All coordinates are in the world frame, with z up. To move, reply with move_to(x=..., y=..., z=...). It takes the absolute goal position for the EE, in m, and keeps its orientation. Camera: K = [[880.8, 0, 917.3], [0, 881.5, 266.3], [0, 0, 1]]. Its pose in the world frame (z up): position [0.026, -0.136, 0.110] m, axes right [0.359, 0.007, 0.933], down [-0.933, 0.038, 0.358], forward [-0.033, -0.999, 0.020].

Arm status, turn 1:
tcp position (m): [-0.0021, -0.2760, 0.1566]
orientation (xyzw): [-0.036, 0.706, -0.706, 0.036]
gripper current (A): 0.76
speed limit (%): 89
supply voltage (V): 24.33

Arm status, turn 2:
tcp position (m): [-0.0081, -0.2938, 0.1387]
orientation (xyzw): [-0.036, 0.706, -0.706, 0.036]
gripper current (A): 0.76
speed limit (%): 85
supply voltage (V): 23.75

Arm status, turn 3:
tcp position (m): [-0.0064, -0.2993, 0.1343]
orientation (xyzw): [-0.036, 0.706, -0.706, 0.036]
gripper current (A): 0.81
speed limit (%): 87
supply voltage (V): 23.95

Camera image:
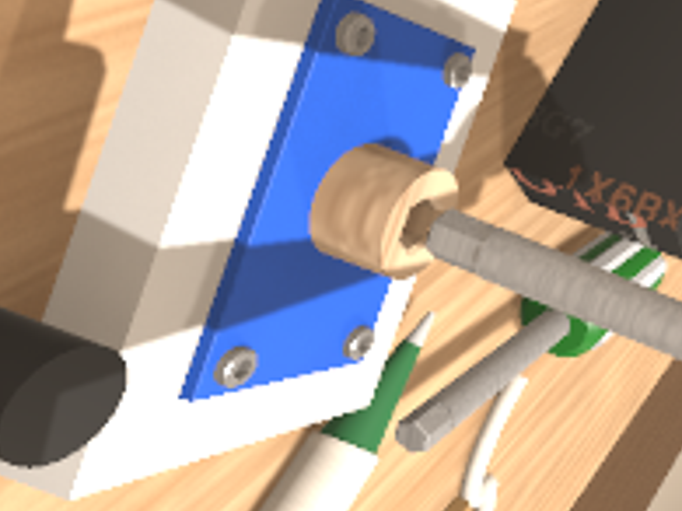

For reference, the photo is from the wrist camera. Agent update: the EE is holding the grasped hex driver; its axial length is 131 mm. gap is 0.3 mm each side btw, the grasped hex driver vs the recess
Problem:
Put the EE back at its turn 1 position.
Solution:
move_to(x=-0.0021, y=-0.2760, z=0.1566)

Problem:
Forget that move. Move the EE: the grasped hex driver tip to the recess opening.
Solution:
move_to(x=-0.0064, y=-0.2991, z=0.1310)
